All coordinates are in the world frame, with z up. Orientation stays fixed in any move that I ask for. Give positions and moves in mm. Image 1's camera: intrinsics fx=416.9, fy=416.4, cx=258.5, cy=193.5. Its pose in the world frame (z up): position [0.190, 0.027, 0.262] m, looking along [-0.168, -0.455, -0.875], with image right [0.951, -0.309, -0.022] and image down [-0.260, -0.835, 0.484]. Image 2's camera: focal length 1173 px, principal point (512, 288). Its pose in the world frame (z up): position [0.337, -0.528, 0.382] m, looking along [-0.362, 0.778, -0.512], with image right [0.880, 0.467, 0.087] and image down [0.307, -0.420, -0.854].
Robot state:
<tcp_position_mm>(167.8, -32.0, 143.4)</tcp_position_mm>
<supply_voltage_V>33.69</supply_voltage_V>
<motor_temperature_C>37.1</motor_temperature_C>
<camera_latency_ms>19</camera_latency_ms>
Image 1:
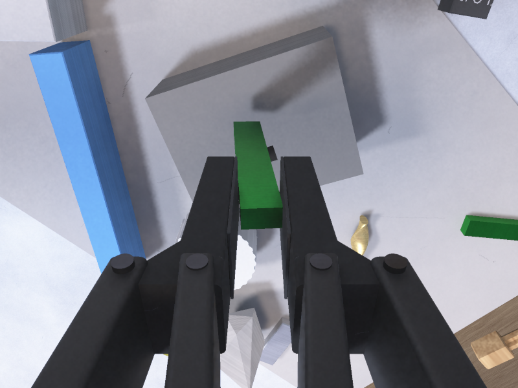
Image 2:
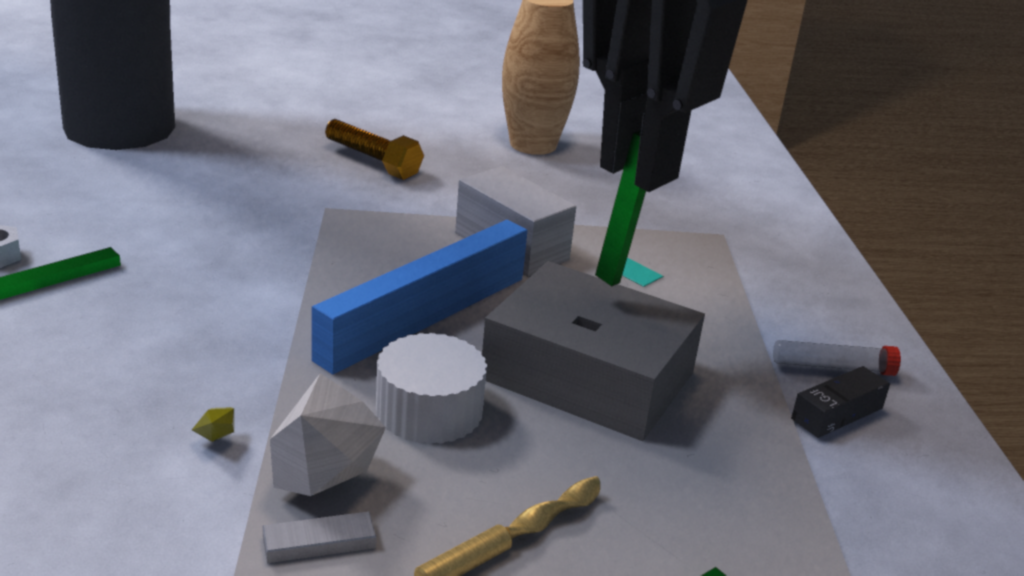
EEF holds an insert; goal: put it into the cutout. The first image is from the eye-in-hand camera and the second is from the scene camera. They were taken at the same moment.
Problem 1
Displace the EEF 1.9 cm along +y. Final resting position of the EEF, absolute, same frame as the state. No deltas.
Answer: (167.8, -13.0, 143.4)
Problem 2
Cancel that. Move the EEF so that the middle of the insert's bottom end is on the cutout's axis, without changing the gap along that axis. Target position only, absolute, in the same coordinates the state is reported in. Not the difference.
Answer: (168.2, -53.9, 143.4)
